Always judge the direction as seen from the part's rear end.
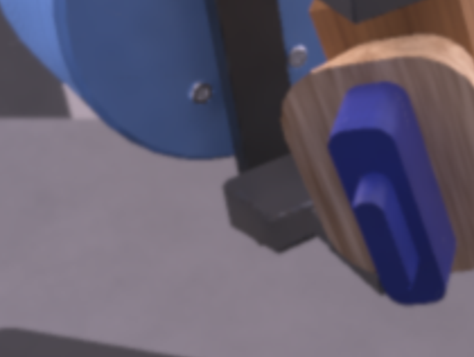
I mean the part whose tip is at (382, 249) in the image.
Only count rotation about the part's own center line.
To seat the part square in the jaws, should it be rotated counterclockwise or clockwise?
counterclockwise

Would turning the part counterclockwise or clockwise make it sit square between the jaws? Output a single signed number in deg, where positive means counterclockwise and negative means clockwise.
13
